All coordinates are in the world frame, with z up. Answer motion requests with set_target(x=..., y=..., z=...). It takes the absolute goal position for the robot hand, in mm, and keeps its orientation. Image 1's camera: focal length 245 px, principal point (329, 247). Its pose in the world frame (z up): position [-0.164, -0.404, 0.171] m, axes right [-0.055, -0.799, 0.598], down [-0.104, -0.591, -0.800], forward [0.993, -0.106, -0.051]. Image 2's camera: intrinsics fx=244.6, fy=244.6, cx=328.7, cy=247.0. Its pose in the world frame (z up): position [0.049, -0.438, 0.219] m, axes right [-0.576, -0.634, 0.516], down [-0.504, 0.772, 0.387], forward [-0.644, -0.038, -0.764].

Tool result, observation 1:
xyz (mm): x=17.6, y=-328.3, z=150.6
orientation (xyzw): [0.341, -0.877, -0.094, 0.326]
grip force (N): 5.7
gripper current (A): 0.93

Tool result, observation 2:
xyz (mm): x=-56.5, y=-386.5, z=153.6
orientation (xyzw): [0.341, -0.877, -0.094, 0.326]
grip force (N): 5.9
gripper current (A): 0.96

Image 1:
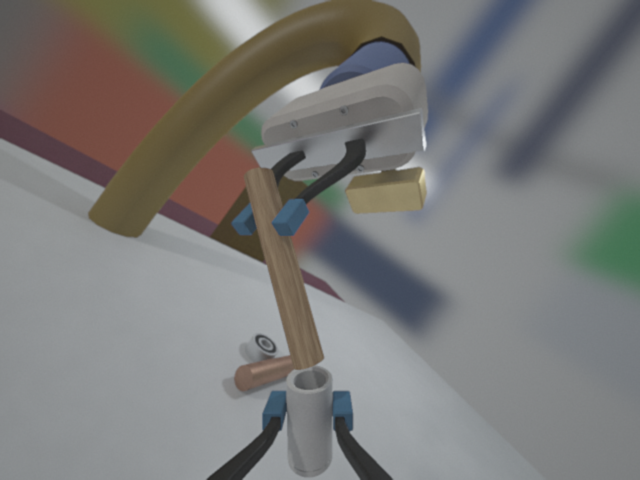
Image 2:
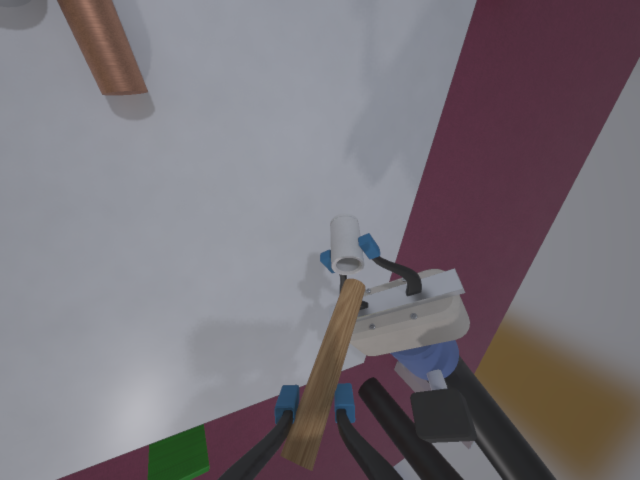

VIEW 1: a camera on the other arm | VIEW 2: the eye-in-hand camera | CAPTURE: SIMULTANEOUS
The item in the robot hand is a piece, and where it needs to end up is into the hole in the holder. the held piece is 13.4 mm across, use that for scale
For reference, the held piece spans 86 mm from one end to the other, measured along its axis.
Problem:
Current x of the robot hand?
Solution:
-56.5
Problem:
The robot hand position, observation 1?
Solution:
x=17.6, y=-328.3, z=150.6
